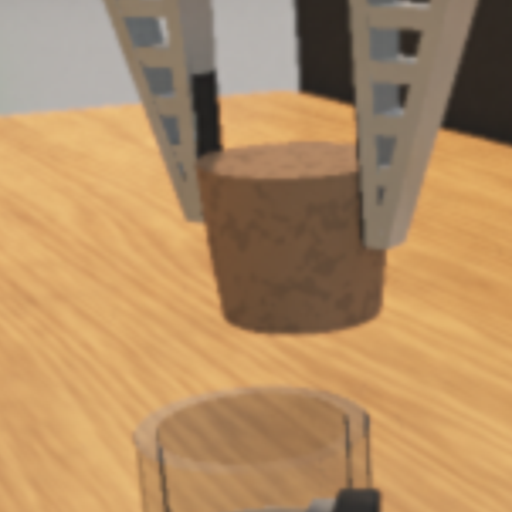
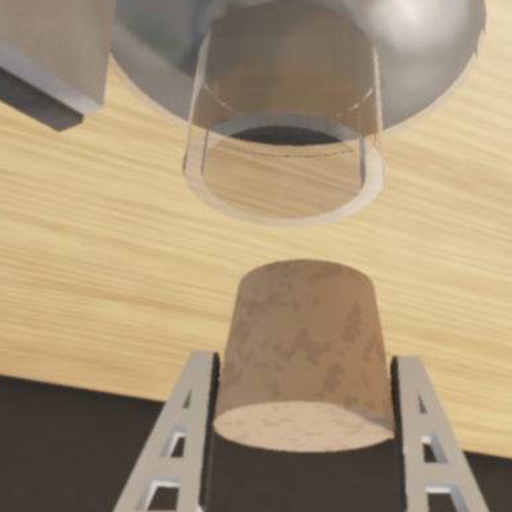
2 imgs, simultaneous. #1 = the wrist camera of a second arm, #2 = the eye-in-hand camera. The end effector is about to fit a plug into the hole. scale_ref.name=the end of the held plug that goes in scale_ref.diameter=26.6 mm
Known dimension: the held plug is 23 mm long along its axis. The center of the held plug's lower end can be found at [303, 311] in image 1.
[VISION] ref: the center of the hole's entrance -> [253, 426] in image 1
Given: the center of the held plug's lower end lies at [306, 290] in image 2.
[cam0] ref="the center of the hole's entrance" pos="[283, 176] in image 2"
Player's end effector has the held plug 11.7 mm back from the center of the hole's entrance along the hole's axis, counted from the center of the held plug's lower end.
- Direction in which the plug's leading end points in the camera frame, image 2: [0.02, -0.79, 0.61]

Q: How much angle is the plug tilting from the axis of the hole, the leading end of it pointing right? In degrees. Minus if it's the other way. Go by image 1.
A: 0
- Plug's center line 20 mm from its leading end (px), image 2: [304, 407]
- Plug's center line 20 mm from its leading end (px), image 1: [295, 180]
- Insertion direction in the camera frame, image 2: [0.02, -0.79, 0.61]
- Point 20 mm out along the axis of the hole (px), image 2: [278, 289]
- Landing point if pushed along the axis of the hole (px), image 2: [307, 232]
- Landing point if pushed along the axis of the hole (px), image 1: [307, 382]

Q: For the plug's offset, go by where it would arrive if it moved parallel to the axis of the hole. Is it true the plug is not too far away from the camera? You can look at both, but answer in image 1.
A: No
